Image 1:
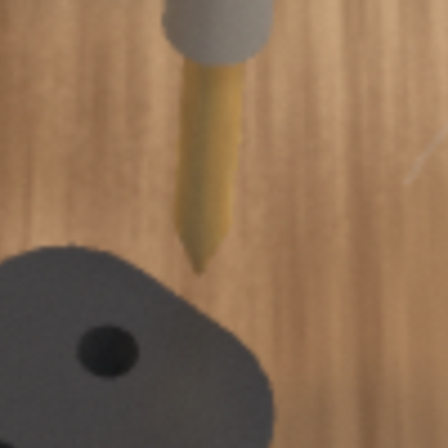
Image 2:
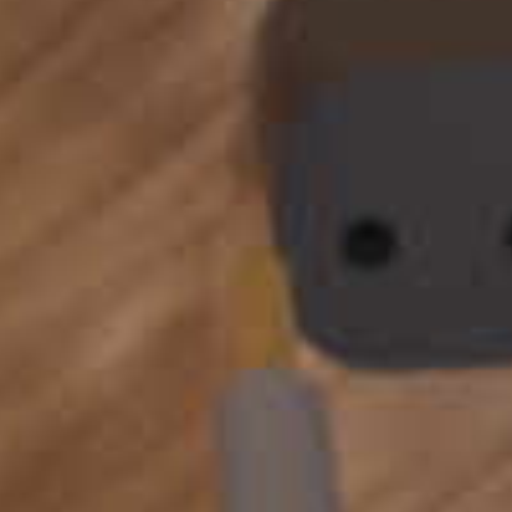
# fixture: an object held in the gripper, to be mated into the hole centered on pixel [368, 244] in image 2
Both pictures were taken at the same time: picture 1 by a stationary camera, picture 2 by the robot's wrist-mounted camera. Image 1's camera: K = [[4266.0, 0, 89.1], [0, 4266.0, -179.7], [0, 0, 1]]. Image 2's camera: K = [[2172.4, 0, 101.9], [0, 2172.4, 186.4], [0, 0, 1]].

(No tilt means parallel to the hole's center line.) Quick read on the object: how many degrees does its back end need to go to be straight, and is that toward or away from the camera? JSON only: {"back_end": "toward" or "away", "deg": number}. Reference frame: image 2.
{"back_end": "toward", "deg": 2}
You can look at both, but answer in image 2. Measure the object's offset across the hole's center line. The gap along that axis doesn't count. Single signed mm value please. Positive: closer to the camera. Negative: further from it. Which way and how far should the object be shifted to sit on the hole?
-3
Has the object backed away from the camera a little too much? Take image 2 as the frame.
No
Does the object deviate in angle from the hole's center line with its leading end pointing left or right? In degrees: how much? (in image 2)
1° right
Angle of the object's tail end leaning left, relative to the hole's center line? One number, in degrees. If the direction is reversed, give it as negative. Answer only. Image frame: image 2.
1
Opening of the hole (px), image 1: [107, 351]
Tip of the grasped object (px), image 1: [198, 272]
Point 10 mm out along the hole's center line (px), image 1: [112, 290]
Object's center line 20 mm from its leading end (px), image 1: [208, 138]
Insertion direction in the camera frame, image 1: [-0.04, 0.65, 0.76]
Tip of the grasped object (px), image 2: [257, 243]
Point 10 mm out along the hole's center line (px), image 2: [379, 283]
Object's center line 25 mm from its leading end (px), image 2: [266, 357]
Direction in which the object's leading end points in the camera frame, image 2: [0.03, -0.38, 0.93]
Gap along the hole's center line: 2 mm
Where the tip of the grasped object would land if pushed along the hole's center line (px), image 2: [256, 236]
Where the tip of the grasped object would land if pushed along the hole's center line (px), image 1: [197, 285]
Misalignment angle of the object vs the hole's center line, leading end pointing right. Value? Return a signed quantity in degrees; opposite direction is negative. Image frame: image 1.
1
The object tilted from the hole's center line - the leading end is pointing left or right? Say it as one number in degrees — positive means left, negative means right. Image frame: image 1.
-1
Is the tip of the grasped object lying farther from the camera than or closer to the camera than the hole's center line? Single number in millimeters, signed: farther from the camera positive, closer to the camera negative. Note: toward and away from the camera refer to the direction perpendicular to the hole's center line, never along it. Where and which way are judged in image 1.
8
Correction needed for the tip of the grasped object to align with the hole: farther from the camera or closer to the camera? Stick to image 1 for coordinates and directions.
Closer
